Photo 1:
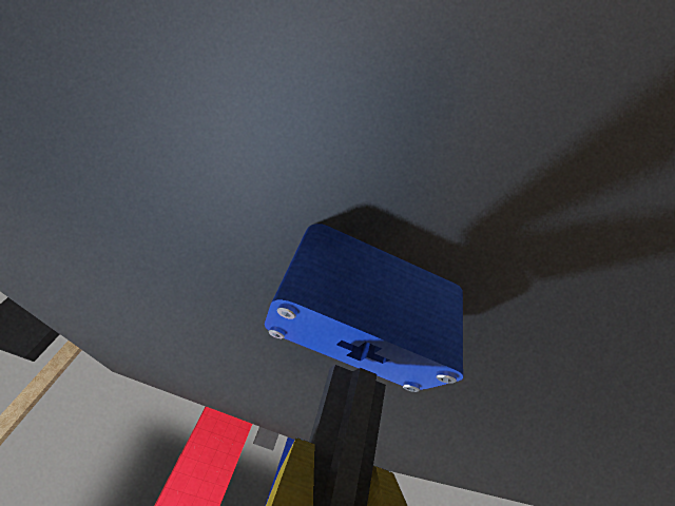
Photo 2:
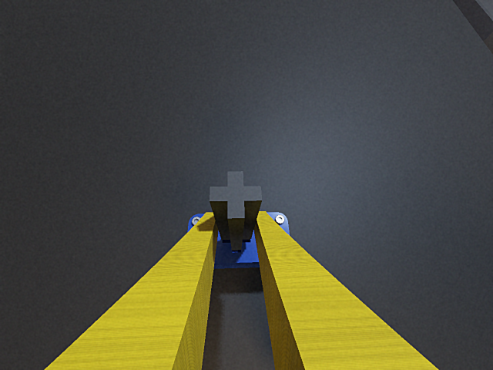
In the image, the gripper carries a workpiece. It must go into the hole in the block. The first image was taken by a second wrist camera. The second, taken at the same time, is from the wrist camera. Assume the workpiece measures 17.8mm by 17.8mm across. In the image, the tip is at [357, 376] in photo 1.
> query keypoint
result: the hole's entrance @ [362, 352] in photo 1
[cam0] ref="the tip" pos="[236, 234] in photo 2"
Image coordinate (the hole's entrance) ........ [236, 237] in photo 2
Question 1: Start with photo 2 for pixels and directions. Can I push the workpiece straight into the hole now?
Yes. It's lined up and straight, so push it straight in.
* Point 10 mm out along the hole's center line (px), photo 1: [356, 382]
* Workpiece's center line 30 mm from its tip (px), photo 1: [332, 492]
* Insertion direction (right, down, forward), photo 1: [0.27, -0.76, 0.59]
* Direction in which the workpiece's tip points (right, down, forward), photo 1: [0.27, -0.76, 0.59]
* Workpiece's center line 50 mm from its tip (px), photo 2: [235, 202]
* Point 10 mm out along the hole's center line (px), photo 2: [236, 234]
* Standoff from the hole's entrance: 8.1 mm
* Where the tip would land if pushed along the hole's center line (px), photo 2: [236, 238]
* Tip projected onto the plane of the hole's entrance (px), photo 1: [362, 352]
